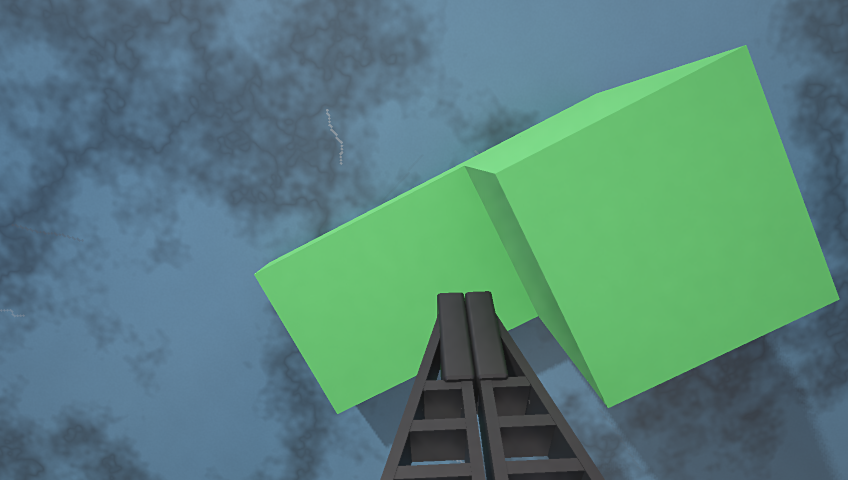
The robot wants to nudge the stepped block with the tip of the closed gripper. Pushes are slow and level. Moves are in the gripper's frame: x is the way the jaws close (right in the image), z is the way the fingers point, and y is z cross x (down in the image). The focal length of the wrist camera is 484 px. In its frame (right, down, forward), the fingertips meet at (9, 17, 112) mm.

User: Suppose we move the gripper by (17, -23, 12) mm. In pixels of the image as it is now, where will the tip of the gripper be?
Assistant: (536, 197)

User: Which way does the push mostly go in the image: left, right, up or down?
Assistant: up

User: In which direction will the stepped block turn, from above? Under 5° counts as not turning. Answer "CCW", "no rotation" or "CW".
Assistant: CW

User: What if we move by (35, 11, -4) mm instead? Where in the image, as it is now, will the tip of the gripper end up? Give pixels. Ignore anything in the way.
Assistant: (608, 350)

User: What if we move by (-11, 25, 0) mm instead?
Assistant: (421, 379)

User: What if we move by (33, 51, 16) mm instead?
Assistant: (556, 379)
